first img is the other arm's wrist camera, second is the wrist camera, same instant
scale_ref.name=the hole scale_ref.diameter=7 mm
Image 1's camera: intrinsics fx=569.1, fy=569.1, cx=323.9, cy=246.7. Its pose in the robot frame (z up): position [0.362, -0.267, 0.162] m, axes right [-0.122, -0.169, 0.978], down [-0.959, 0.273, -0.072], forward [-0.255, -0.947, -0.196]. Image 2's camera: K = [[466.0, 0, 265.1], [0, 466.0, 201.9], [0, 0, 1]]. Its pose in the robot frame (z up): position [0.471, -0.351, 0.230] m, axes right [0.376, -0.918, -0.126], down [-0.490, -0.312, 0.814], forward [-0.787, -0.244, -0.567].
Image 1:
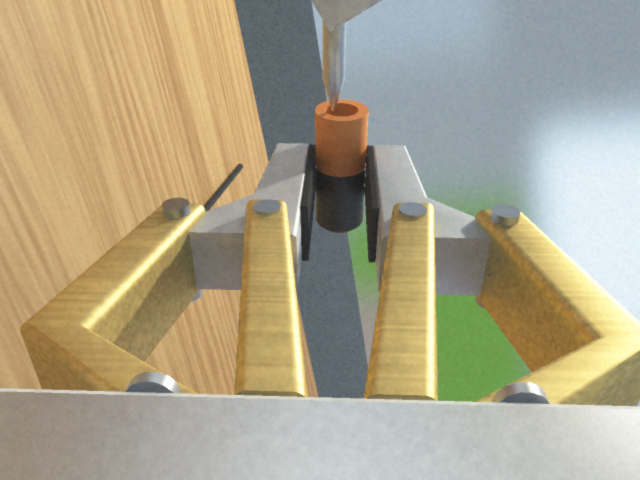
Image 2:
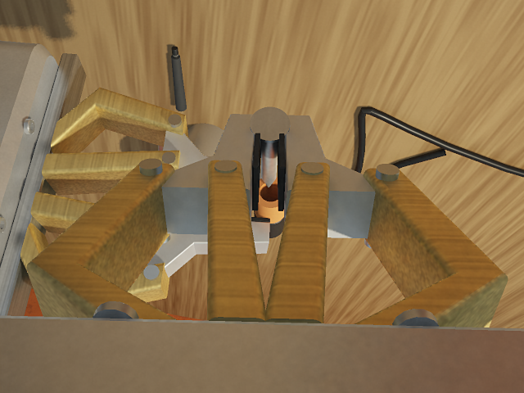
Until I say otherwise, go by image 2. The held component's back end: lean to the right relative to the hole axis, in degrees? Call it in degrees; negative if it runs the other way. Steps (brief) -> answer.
Tip at (268, 186)
30 mm back along its center line: (269, 134)
If it were straight, that would be at (269, 134)
The difference has a component of 0.0 px to the left
At about 3.91 px/mm, that's 0.0 / 3.91 = 0.0 mm
Its back end leans asin(0.0 / 30) = 0° that way
Answer: 0
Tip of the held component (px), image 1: (333, 110)
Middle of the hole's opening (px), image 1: (341, 109)
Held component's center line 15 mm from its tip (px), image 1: (334, 36)
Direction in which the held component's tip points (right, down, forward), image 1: [0.00, 0.80, 0.60]
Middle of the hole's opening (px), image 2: (270, 191)
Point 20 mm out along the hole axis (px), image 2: (271, 159)
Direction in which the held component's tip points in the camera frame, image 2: [0.00, 0.42, 0.91]
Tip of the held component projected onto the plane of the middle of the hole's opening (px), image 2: (268, 186)
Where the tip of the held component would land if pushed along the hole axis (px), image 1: (333, 111)
